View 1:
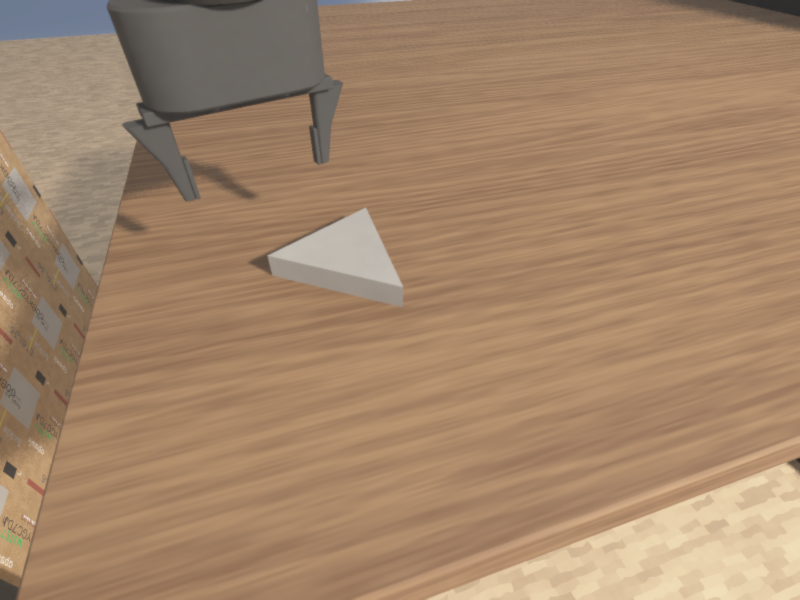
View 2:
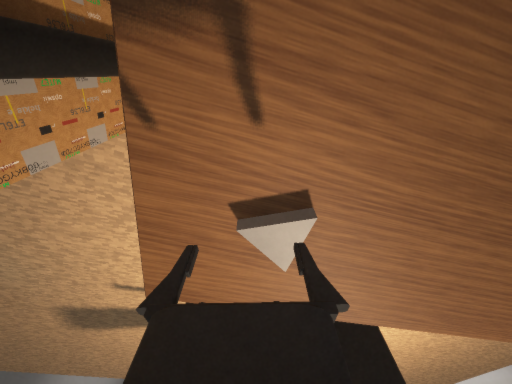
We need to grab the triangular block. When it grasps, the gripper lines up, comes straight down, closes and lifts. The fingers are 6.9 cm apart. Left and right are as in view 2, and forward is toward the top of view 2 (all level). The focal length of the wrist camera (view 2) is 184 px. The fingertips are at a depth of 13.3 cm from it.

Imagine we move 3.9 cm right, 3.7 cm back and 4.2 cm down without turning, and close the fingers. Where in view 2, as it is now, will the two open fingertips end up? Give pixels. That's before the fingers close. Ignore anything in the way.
(252, 239) and (320, 238)

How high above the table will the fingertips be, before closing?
1.0 cm

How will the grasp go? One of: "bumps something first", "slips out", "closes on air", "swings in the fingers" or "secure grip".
bumps something first
